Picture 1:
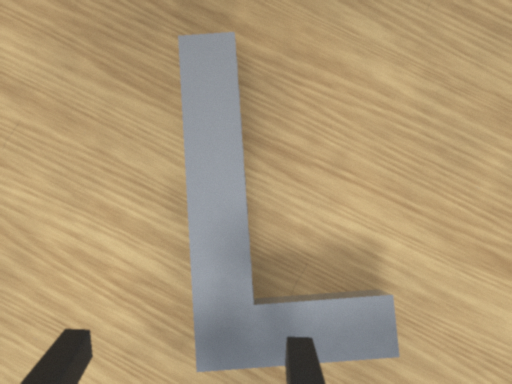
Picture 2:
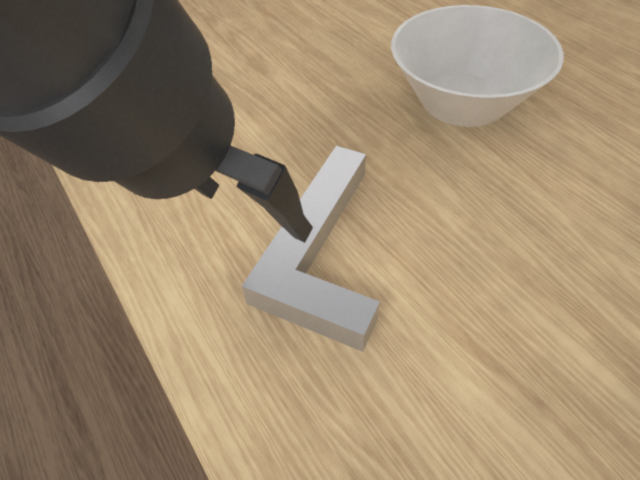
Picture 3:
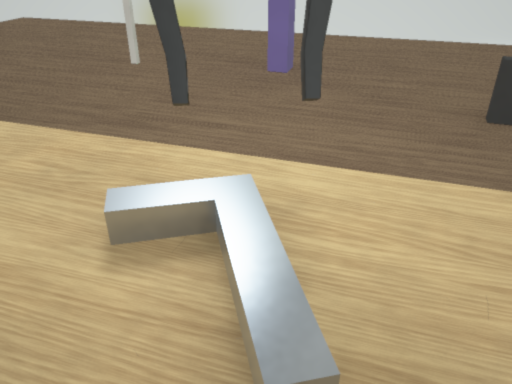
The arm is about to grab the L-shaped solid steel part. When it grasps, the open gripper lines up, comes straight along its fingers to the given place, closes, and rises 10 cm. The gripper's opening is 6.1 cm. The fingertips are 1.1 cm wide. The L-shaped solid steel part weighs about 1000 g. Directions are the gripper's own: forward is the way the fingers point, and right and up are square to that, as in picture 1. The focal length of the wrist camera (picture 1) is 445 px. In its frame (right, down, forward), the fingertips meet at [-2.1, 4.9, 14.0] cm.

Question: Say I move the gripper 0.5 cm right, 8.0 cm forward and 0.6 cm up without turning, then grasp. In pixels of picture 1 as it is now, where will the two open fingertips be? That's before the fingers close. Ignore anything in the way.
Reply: [160, 225] and [287, 230]

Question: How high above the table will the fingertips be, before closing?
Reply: 0.8 cm

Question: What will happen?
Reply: It's held firmly, and lifts cleanly.

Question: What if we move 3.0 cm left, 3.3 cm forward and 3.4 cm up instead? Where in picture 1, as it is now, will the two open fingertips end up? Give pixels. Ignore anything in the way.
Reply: [33, 201] and [202, 207]

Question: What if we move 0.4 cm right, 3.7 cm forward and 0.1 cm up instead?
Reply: [136, 280] and [291, 285]

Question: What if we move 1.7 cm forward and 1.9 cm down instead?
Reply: [113, 357] and [280, 363]
